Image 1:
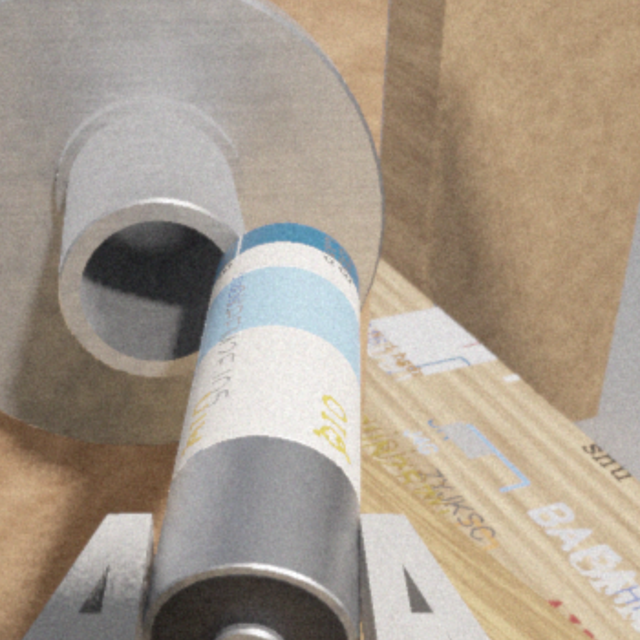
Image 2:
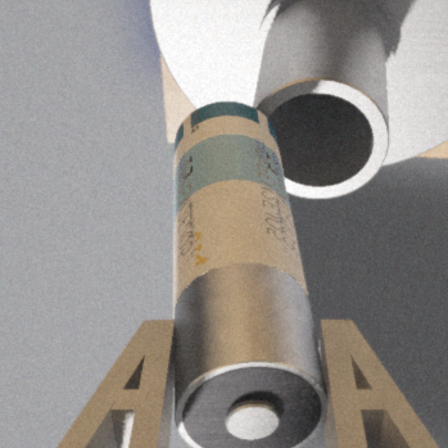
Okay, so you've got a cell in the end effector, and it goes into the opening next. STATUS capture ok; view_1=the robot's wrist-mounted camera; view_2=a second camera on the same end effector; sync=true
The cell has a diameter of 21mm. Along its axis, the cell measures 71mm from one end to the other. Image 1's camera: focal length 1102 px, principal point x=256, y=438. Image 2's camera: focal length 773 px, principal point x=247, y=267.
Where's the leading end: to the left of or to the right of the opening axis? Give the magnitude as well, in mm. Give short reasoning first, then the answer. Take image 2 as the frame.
Leading end at x=225, y=146, opening at x=317, y=142
Gap along the axis ≈ 1.9 mm
Pushed straight in, it lands at x=226, y=141
Its miss has a component of 90.0 px left
Scale that way ≈ 4.89 px/mm
Offset = 90.0 / 4.89 = 18.4 mm
So: 18.4 mm left
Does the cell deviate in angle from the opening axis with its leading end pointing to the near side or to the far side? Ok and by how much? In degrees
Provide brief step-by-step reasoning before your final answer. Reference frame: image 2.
If it were straight, the cell would be seen about 35° from end-on
It's seen about 31° from end-on
Its tail end leans 35 - 31 = 4° to the near side, so its leading end points to the far side
So: 4 degrees to the far side
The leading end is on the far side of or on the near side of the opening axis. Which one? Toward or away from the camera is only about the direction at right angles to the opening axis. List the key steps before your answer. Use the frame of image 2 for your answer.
Image 2: leading end at x=225, y=146, opening at x=317, y=142
Image 1: leading end at x=287, y=287, opening at x=158, y=293
Let g be the gap along the axis, d the offset away from image 2's camera, and s the offset to the right in image 2
s ≈ -18.4 mm
In image 2 it looks 1.8 mm out along the axis: 0.55 g + 0.83 d + 0.09 s = 1.8
In image 1 it looks 0.3 mm out along the axis: 0.44 g - 0.89 d - 0.11 s = 0.3
Solving: g = 1.9 mm, d = 2.9 mm
So: Far side
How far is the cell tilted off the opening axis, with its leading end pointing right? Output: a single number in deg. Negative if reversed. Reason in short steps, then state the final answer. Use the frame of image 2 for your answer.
Leading end at x=225, y=146
50 mm back along its center line: x=242, y=314
If it were straight, that would be at x=185, y=324
The difference has a component of 55.2 px right
At about 6.42 px/mm, that's 55.2 / 6.42 = 8.6 mm
Its tail end leans asin(8.6 / 50) = 10° that way, so its leading end points left
So: -10
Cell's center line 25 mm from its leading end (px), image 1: x=277, y=383
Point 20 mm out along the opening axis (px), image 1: x=163, y=362
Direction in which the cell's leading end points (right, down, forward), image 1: [0.07, -0.60, 0.80]
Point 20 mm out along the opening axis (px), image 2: x=313, y=202
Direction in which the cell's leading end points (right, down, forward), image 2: [-0.07, -0.64, 0.76]
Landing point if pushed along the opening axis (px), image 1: x=285, y=281
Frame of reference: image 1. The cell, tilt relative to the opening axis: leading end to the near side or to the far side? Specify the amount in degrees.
1 degree to the near side
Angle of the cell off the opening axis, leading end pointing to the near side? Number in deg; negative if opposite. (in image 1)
1
